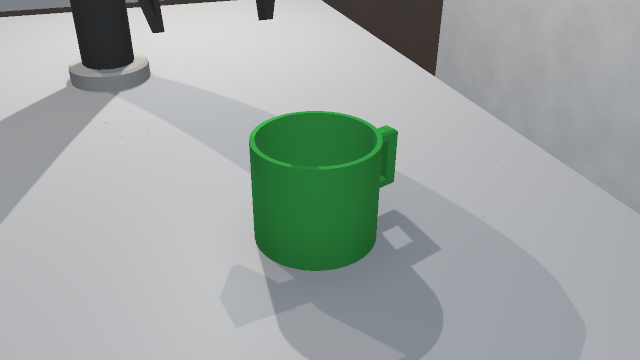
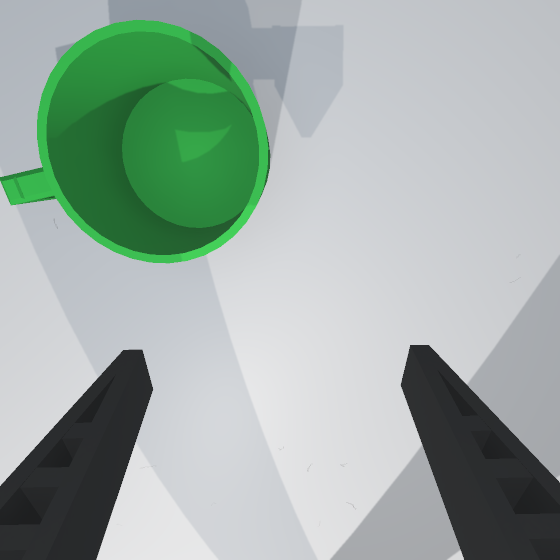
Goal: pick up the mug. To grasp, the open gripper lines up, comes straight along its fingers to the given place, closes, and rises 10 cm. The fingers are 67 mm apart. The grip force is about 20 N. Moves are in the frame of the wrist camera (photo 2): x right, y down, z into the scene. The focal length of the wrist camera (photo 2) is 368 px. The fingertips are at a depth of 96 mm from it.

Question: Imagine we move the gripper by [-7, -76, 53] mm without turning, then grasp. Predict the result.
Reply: It's held firmly, and lifts cleanly.

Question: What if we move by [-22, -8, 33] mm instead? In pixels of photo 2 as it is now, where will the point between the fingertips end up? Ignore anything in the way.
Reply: [215, 322]
